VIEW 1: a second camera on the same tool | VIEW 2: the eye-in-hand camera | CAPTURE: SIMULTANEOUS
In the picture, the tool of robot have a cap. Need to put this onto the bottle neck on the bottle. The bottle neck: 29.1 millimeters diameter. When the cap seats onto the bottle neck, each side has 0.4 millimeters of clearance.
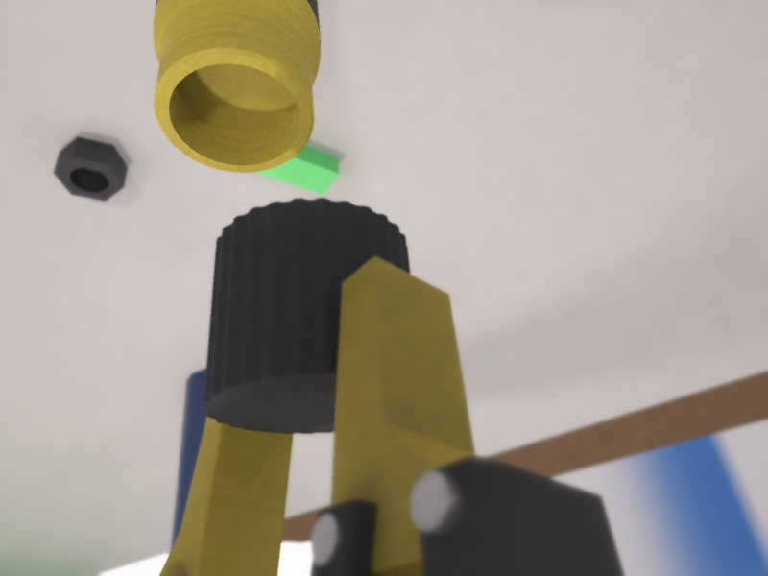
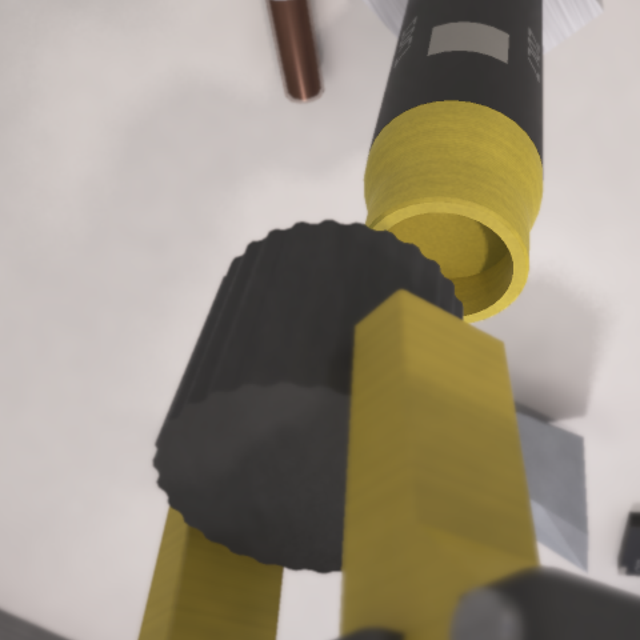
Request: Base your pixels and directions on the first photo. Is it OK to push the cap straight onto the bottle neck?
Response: Not yet. Swing the cap's rear end 6° toward the camera, pivoting on its leading end. Shift the cap 13.8 mm left and 8.9 mm toward the camera. Then guide it straight on.
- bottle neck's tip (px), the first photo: [236, 119]
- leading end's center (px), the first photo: [313, 254]
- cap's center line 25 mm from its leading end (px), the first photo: [315, 387]
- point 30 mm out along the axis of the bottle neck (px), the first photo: [230, 247]
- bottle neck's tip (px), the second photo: [442, 268]
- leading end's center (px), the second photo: [341, 323]
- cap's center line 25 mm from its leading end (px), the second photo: [311, 466]
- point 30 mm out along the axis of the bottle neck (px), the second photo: [424, 409]
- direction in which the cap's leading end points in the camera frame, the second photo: [0.07, -0.66, 0.74]
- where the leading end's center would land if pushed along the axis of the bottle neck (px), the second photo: [368, 211]
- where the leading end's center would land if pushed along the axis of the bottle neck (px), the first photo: [308, 157]
